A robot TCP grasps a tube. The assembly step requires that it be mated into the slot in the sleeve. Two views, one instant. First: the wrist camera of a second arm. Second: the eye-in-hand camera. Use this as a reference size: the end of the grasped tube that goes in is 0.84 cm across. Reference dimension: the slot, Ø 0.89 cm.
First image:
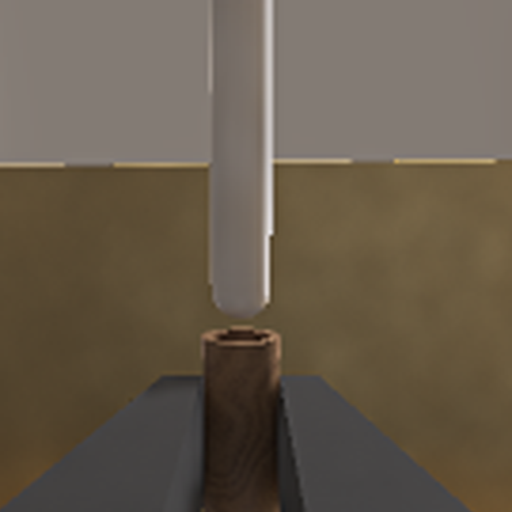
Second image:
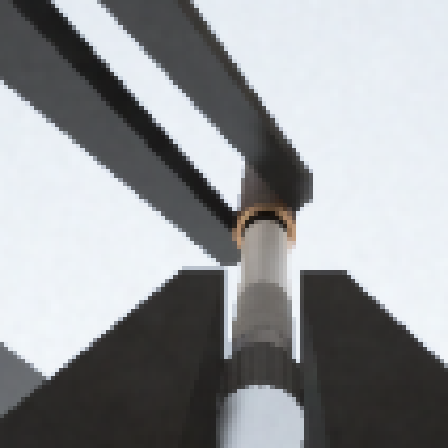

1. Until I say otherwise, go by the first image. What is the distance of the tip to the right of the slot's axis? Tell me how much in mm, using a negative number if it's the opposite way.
0
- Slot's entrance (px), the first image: [240, 336]
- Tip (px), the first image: [240, 317]
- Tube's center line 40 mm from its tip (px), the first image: [240, 22]
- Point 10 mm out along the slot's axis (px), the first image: [240, 267]
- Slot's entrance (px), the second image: [265, 234]
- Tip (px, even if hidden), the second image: [265, 237]
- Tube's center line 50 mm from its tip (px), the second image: [263, 321]
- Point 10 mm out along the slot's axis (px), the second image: [265, 247]
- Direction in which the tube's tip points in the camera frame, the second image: [-0.03, -0.31, 0.95]
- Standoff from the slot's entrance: 3 mm
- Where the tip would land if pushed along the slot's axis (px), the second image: [265, 234]
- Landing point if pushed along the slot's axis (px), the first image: [240, 336]
